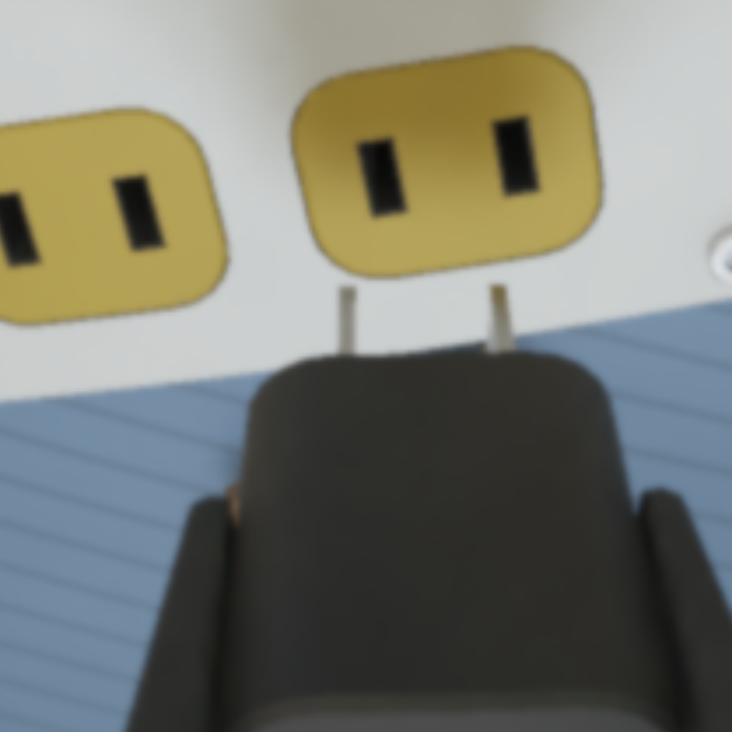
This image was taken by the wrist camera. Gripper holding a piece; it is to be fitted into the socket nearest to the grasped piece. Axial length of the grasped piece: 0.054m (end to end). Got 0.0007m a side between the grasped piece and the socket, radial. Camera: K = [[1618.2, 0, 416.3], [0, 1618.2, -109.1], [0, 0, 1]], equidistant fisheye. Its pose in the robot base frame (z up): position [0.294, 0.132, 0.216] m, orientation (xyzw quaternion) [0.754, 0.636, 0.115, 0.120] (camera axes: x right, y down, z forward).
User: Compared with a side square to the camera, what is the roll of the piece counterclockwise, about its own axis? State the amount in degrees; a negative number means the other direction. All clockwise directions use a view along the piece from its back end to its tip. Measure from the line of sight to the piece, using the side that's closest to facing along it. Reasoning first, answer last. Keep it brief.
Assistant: Across its tip, its midline runs from x=339, y=313 to x=505, y=311
Square to the camera, that would run from x=339, y=316 to x=505, y=307
So it's rolled about 3° clockwise
=> -3

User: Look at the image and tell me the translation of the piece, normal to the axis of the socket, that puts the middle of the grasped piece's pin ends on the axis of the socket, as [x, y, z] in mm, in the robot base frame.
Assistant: [-4.4, 3.7, 0.0]

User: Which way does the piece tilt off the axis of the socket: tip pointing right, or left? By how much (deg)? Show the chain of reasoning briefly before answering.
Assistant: Tip at x=422, y=312
30 mm back along its center line: x=435, y=545
If it were straight, that would be at x=432, y=546
The difference has a component of 3.1 px right
At about 14.27 px/mm, that's 3.1 / 14.27 = 0.2 mm
Its back end leans asin(0.2 / 30) = 0° that way
=> 0°

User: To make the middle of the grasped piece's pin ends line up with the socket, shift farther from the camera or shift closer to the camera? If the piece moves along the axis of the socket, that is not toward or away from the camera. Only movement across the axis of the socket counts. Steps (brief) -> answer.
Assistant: Tip at x=422, y=312, socket at x=449, y=167
Gap along the axis ≈ 16.8 mm
Pushed straight in, it lands at x=418, y=214
Its miss has a component of 44.2 px farther from the camera
Scale that way ≈ 9.17 px/mm
Offset = 44.2 / 9.17 = 4.8 mm
=> Closer

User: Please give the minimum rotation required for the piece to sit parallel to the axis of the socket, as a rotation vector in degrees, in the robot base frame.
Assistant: [0, 0, 0]

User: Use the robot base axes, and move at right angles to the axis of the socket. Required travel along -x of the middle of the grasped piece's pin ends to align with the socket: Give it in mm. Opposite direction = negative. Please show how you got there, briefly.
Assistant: Move right ≈ 3.2 mm, along [0.11, 0.99, 0.00]
Move farther from the camera ≈ -4.8 mm, along [0.99, -0.11, 0.00]
x: 3.2 × 0.11 + -4.8 × 0.99 = -4.4 mm
=> 4.4

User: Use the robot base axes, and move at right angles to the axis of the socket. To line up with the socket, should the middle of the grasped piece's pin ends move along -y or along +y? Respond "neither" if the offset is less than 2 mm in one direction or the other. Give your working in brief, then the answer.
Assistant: Move right ≈ 3.2 mm, along [0.11, 0.99, 0.00]
Move farther from the camera ≈ -4.8 mm, along [0.99, -0.11, 0.00]
y: 3.2 × 0.99 + -4.8 × -0.11 = 3.7 mm
=> +y

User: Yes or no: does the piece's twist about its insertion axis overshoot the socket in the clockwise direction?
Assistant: Yes

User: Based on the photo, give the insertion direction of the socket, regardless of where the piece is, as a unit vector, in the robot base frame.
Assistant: [0.00, 0.00, -1.00]

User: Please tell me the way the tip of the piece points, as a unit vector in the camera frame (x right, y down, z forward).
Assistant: [-0.03, -0.33, 0.95]

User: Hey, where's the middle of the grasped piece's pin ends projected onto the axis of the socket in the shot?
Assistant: x=456, y=263

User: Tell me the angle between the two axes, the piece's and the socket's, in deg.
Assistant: 0°
